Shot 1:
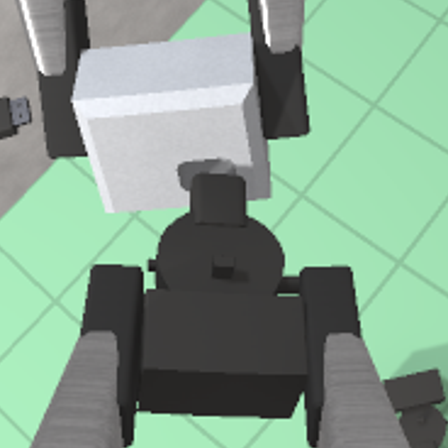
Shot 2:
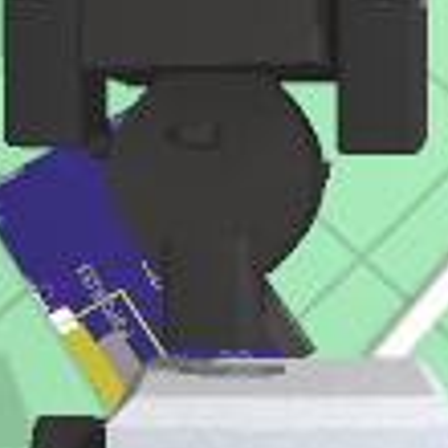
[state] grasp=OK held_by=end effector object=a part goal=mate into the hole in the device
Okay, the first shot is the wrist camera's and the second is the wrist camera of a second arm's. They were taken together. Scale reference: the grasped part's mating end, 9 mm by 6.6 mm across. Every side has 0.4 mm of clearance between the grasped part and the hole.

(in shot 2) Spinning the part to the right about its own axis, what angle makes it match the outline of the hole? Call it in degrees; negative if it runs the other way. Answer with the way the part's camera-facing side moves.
15

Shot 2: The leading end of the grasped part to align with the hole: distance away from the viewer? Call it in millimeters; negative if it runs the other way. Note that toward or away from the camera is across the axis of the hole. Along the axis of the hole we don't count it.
-1

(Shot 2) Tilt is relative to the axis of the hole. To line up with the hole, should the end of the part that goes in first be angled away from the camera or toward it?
away

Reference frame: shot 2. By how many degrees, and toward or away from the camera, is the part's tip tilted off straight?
7 degrees, toward the camera.
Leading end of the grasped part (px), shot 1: [217, 185]
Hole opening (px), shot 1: [207, 175]
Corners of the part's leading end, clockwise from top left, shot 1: [194, 172], [245, 175], [240, 198], [190, 195]
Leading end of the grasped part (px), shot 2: [214, 348]
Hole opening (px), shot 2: [231, 369]
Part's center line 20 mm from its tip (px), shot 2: [216, 139]
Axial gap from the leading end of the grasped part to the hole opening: 2 mm
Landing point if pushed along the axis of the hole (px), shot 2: [214, 368]
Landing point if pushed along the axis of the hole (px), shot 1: [217, 177]
